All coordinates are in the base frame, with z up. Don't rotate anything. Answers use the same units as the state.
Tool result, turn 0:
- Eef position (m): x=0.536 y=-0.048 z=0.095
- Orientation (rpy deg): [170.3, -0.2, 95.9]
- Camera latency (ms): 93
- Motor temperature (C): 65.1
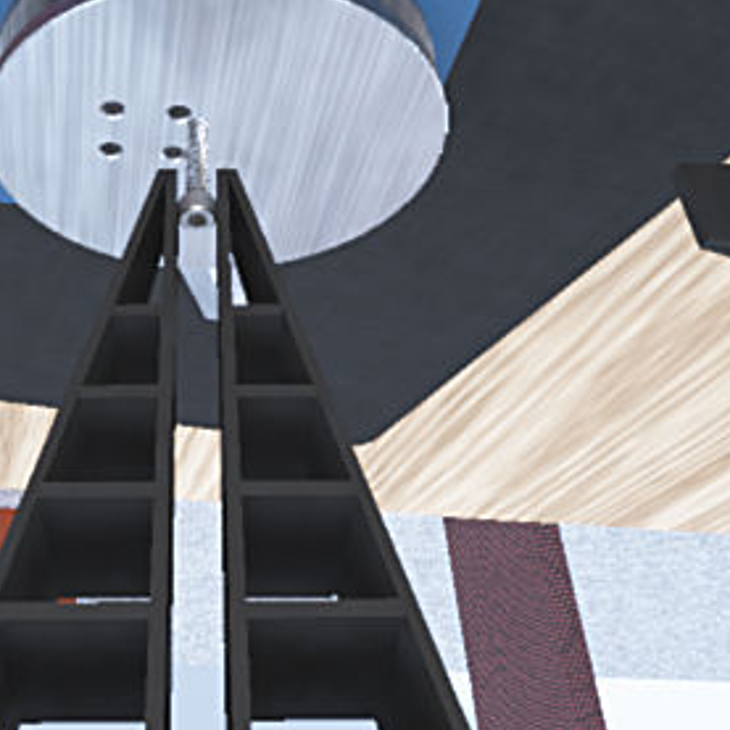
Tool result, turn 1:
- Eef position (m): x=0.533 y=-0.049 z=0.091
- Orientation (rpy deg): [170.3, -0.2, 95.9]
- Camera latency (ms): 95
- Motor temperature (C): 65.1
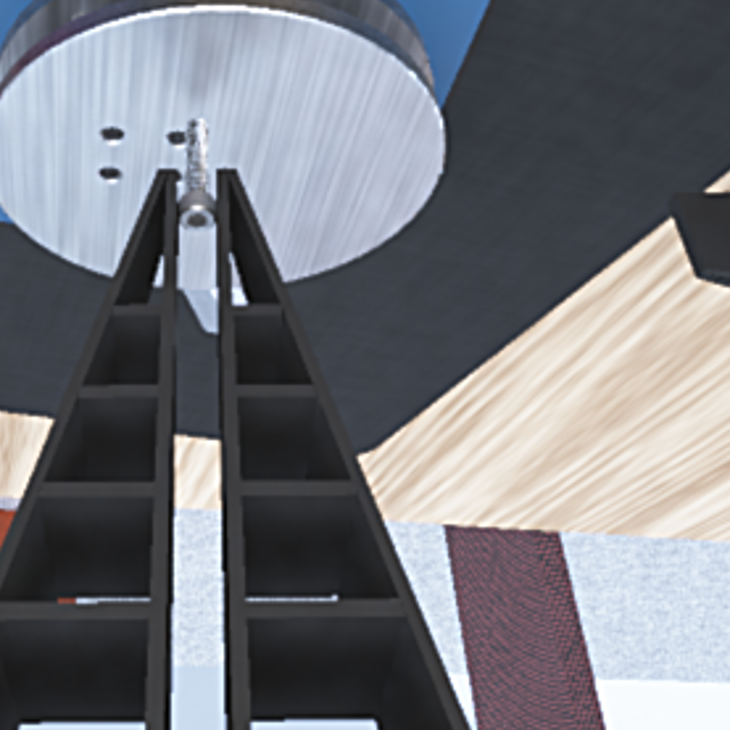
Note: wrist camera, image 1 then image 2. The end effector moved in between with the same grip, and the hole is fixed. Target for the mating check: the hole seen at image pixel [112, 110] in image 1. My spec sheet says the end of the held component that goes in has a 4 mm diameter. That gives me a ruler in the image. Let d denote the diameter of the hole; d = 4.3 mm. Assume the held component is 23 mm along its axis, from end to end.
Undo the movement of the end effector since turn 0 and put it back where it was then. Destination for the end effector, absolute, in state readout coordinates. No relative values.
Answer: x=0.536 y=-0.048 z=0.095
